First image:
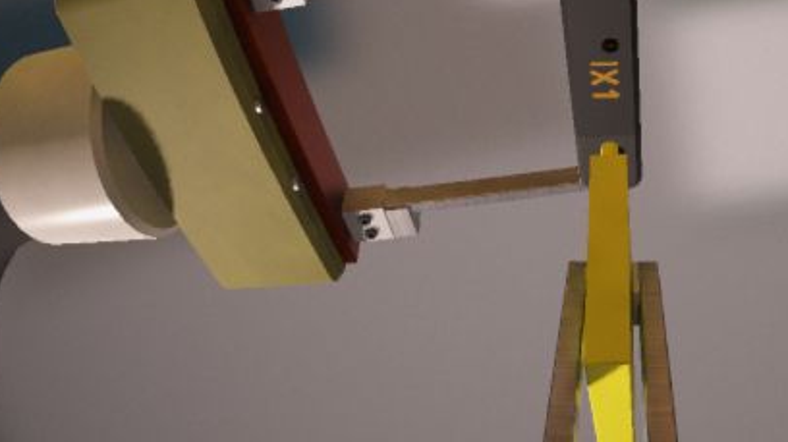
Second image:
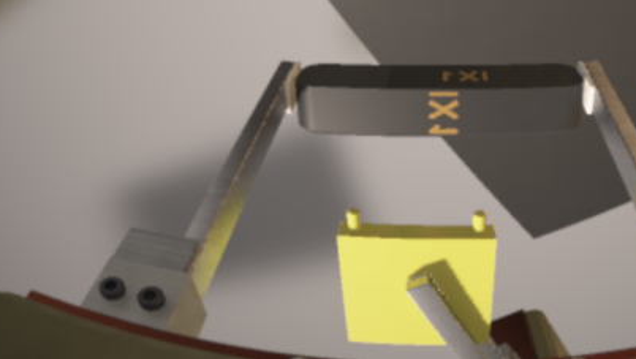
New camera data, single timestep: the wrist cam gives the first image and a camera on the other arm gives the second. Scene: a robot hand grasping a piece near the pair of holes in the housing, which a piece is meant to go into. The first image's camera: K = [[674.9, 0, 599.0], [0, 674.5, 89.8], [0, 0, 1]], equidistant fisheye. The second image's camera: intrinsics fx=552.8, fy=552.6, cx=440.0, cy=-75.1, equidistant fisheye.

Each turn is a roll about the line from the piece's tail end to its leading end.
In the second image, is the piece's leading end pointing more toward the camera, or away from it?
Toward
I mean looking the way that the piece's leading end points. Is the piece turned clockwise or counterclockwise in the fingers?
Counterclockwise
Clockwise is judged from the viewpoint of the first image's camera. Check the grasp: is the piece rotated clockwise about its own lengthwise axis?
No
